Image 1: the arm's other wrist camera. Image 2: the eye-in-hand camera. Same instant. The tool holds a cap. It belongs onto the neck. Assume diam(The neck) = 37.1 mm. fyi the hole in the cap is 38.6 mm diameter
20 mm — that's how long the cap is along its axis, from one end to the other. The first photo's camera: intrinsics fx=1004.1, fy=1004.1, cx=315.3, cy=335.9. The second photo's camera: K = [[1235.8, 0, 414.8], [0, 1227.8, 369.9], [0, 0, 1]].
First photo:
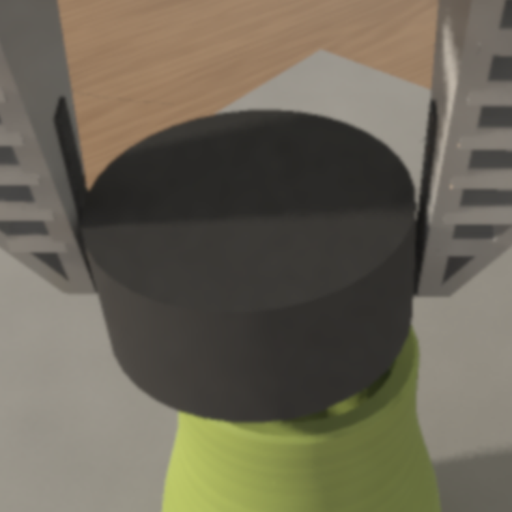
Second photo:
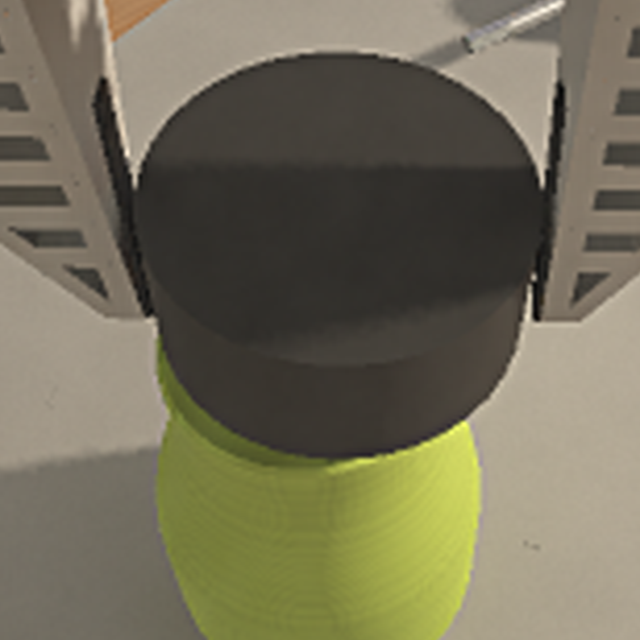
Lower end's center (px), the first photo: (260, 309)
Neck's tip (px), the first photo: (295, 346)
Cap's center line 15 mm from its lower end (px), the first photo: (251, 226)
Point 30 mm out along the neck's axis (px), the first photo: (289, 177)
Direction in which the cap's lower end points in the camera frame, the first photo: [0.04, 0.72, 0.70]
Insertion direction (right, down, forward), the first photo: [0.01, 0.73, 0.68]
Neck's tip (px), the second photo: (304, 342)
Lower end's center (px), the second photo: (340, 301)
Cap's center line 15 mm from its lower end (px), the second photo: (340, 222)
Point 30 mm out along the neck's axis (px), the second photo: (288, 186)
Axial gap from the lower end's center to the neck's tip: 7.9 mm
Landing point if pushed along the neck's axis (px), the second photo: (342, 337)
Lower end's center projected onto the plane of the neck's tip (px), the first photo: (263, 349)
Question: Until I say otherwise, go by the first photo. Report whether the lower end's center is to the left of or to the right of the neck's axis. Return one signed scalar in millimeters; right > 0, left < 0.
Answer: -4.8
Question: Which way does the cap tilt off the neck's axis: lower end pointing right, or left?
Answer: Right
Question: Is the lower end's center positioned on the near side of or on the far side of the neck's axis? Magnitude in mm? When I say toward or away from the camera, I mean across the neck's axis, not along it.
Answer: Near side, 0.4 mm
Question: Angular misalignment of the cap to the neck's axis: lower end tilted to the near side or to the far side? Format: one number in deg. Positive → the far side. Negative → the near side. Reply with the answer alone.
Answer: +1
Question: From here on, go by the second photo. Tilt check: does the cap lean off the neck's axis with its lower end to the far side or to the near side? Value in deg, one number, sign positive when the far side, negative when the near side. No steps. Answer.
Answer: -1
